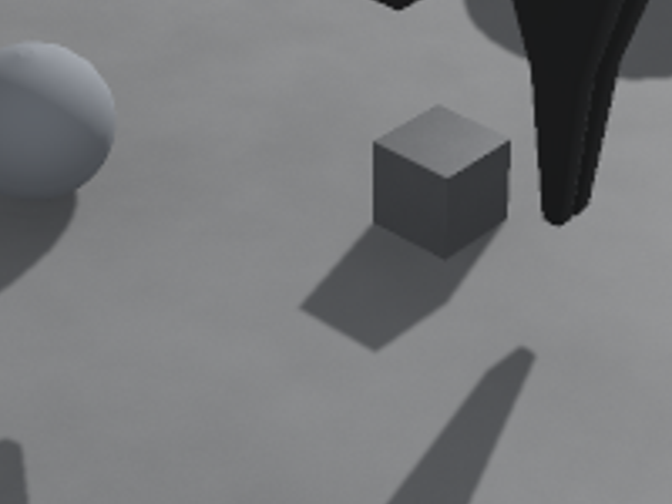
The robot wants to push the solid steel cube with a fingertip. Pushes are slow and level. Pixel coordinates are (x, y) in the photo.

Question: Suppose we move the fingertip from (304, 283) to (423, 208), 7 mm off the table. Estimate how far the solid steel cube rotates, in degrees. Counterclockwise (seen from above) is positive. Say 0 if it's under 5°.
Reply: 0
